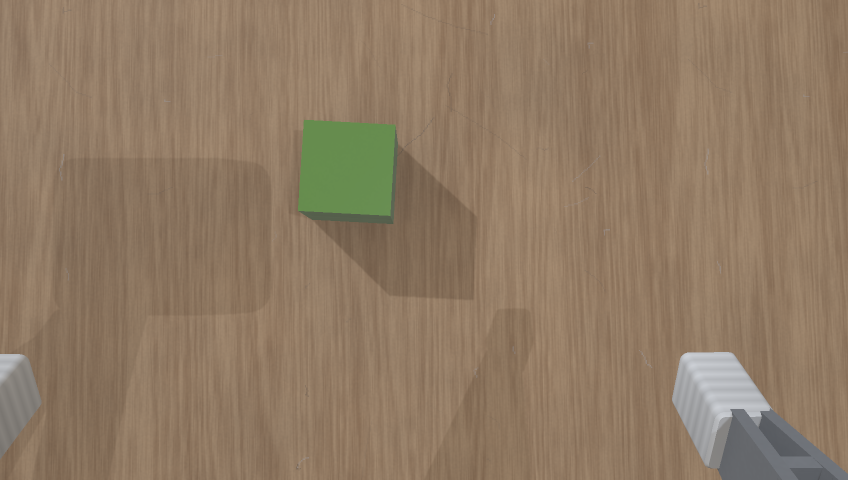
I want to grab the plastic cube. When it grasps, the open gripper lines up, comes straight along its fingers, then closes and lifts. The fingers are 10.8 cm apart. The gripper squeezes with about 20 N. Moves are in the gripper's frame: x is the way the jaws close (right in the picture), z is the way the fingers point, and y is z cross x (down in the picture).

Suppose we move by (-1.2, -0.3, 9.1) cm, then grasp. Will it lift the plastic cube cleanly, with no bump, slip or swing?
Yes.

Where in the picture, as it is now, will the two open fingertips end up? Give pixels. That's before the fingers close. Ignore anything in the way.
(149, 171) and (529, 171)

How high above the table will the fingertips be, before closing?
1.7 cm
